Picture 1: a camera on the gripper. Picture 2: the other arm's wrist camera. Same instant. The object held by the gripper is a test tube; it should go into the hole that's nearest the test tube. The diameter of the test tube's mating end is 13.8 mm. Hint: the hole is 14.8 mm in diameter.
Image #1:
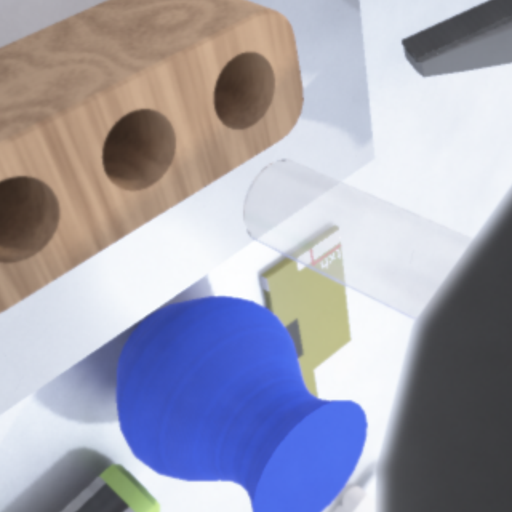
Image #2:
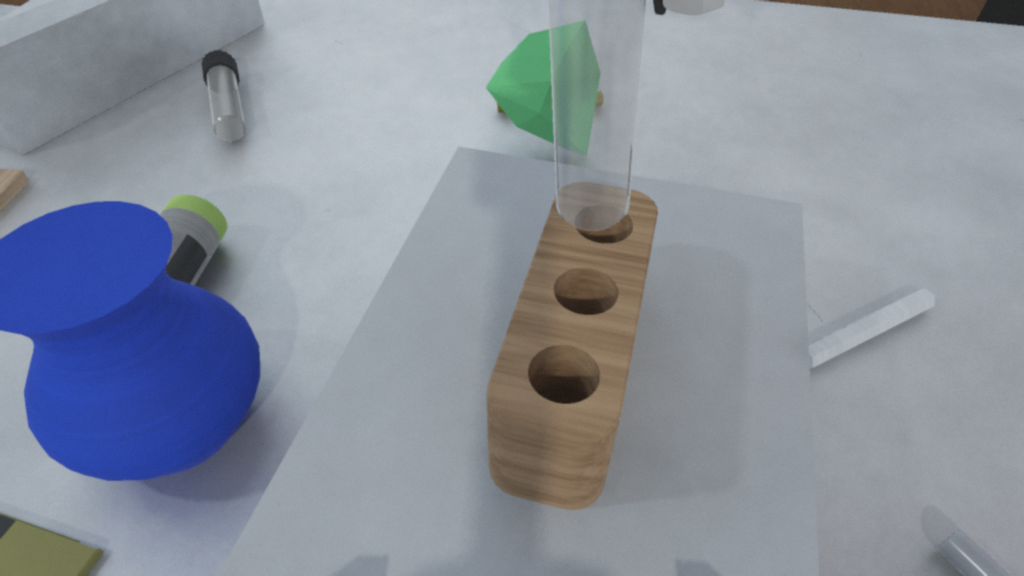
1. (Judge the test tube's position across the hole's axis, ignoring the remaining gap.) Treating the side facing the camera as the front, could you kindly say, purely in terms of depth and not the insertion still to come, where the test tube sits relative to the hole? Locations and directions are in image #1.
Behind it

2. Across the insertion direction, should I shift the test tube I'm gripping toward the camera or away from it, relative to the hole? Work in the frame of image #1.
I should shift it toward the camera.

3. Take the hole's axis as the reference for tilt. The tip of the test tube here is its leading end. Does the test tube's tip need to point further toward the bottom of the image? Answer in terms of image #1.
No

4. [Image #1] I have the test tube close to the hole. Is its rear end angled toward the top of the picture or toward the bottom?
Top

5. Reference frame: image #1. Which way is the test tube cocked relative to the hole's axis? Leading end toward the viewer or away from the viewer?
Toward

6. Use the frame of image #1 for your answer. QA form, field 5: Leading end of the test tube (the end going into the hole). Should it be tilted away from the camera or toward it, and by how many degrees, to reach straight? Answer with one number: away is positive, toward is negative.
7°
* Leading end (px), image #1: (270, 199)
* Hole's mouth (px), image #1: (140, 150)
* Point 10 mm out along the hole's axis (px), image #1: (174, 170)
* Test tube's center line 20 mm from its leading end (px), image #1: (373, 246)
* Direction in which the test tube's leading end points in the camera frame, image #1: [-0.81, -0.40, 0.44]
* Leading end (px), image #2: (592, 206)
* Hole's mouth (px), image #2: (585, 290)
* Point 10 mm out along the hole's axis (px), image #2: (590, 259)
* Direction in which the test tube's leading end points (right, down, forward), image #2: [0.08, 0.61, 0.79]
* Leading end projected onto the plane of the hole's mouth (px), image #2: (580, 305)
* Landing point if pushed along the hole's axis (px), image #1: (162, 140)
